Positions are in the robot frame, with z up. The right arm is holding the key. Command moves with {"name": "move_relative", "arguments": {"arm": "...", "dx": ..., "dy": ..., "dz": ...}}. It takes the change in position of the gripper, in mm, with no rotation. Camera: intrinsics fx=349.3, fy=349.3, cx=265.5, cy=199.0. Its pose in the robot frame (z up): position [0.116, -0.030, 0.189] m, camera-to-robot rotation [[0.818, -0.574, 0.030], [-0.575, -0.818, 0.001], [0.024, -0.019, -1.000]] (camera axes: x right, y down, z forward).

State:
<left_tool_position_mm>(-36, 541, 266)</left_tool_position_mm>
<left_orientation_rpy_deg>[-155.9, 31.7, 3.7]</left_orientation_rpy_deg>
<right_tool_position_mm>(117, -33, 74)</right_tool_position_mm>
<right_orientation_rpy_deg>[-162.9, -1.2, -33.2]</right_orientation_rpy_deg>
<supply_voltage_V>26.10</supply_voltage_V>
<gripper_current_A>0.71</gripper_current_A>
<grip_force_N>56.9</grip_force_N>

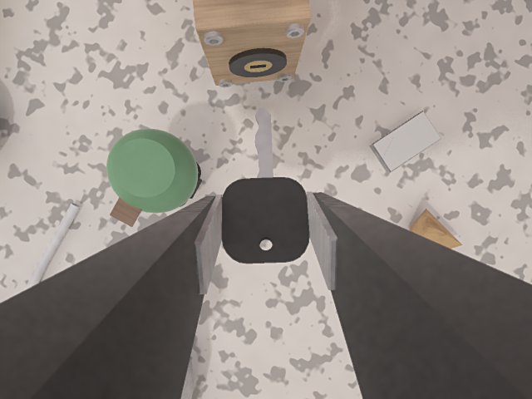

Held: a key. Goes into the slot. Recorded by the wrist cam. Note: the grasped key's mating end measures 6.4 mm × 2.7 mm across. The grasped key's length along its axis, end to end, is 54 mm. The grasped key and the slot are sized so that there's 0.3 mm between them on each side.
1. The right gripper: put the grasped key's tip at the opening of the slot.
{"name": "move_relative", "arguments": {"arm": "right", "dx": 15, "dy": 23, "dz": -30}}
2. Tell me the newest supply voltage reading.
26.10 V
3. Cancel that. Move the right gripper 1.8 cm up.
{"name": "move_relative", "arguments": {"arm": "right", "dx": 0, "dy": 0, "dz": 18}}
